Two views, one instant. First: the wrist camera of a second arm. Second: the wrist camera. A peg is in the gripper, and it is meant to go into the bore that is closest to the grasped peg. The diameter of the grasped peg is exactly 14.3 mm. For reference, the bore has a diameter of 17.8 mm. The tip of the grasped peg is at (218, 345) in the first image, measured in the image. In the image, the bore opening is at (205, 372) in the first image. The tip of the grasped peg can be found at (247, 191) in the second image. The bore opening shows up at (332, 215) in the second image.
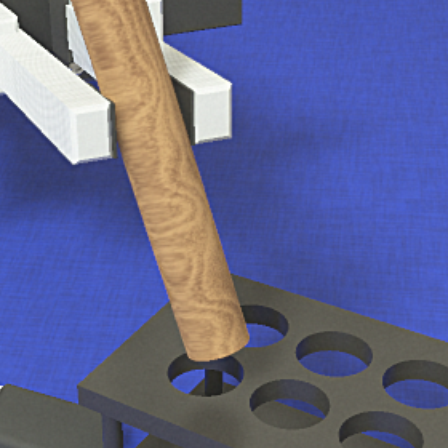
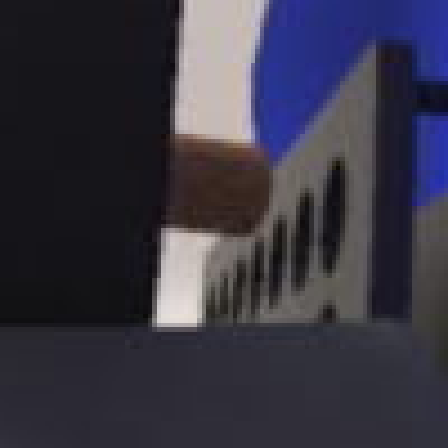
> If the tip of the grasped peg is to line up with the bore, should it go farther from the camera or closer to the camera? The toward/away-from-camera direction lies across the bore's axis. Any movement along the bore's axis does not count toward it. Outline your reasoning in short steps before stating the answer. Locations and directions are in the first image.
The first image: tip at (218, 345), bore at (205, 372)
The second image: tip at (247, 191), bore at (332, 215)
Let g be the gap along the axis, d the offset away from the first image's camera, and s the offset to the right in the first image
s ≈ 2.8 mm
In the first image it looks 6.0 mm out along the axis: 0.79 g + 0.62 d = 6.0
In the second image it looks 13.3 mm out along the axis: 0.98 g - 0.15 d + 0.16 s = 13.3
Solving: g = 12.2 mm, d = -5.9 mm
Answer: farther

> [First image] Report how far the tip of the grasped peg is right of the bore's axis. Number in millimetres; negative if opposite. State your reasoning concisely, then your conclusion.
Tip at (218, 345), bore at (205, 372)
Gap along the axis ≈ 12.3 mm
Pushed straight in, it lands at (217, 388)
Its miss has a component of 12.4 px right
Scale that way ≈ 4.36 px/mm
Offset = 12.4 / 4.36 = 2.8 mm
Answer: 2.8

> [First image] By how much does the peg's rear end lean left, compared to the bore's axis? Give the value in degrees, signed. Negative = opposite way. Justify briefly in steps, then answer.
Tip at (218, 345)
50 mm back along its center line: (150, 132)
If it were straight, that would be at (222, 141)
The difference has a component of 72.9 px left
At about 4.98 px/mm, that's 72.9 / 4.98 = 14.6 mm
Its rear end leans asin(14.6 / 50) = 17° that way, so its tip points right
Answer: 17

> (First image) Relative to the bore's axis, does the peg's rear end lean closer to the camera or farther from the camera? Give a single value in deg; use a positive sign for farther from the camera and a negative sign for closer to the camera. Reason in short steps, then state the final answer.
If it were straight, the peg would be seen about 53° from end-on
It's seen about 68° from end-on
Its rear end leans 68 - 53 = 15° farther from the camera, so its tip points closer to the camera
Answer: 15
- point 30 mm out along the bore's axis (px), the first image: (206, 263)
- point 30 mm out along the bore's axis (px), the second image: (132, 196)
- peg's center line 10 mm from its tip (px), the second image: (189, 183)
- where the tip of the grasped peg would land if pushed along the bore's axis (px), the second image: (325, 198)

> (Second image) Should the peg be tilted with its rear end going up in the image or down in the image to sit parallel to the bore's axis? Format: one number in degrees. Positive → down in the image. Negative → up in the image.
2
